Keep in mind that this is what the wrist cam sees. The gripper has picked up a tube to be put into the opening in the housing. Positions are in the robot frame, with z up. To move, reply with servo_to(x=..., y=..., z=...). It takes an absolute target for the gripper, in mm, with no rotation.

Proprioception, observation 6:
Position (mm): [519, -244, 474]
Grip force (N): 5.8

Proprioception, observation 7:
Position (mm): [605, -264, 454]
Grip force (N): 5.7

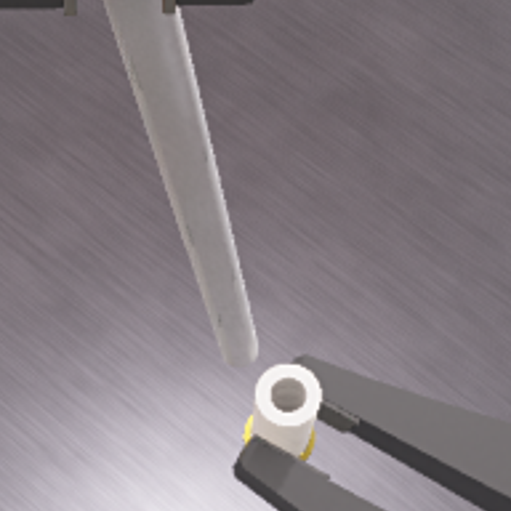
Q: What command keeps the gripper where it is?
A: servo_to(x=605, y=-264, z=454)
